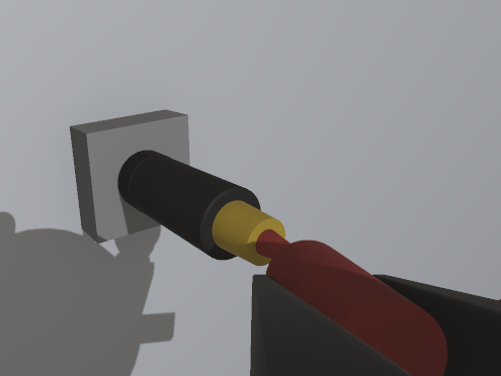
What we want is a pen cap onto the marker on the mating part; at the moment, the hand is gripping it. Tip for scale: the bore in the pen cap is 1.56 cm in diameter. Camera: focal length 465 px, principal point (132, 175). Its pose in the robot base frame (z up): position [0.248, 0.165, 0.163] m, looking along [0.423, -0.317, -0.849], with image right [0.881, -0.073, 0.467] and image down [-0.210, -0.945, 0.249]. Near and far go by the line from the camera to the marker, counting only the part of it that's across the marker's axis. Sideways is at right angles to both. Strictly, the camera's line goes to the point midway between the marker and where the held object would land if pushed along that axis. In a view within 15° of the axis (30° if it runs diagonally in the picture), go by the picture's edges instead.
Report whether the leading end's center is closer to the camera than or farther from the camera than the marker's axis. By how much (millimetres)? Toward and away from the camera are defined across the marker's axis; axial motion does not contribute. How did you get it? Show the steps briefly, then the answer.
Leading end at (305, 278), marker at (292, 256)
Gap along the axis ≈ 9.0 mm
Pushed straight on, it lands at (275, 261)
Its miss has a component of 12.3 px closer to the camera
Scale that way ≈ 2.73 px/mm
Offset = 12.3 / 2.73 = 4.5 mm
=> Closer, 4.5 mm
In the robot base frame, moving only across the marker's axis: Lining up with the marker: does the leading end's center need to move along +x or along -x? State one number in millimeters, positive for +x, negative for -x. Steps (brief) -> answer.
Move down in the image ≈ -3.2 mm, along [-0.60, -0.80, 0.00]
Move farther from the camera ≈ 4.5 mm, along [0.80, -0.60, 0.00]
x: -3.2 × -0.6 + 4.5 × 0.8 = 5.5 mm
=> 5.5
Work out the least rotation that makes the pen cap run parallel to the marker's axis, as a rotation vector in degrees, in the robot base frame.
[11, 27, 0]
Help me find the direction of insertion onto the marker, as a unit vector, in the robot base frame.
[0.00, 0.00, -1.00]
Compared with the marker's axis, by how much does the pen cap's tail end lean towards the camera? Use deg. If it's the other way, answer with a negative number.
28
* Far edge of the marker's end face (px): (297, 258)
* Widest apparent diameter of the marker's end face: 18 px
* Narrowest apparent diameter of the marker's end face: 12 px
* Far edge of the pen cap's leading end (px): (337, 299)
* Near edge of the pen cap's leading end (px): (271, 257)
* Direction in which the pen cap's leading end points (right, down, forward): [0.00, -0.13, 0.99]
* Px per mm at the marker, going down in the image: 4.1
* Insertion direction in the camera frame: [-0.47, -0.25, 0.85]
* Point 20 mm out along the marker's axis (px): (366, 294)
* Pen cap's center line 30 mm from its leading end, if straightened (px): (446, 357)
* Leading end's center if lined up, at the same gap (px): (322, 271)
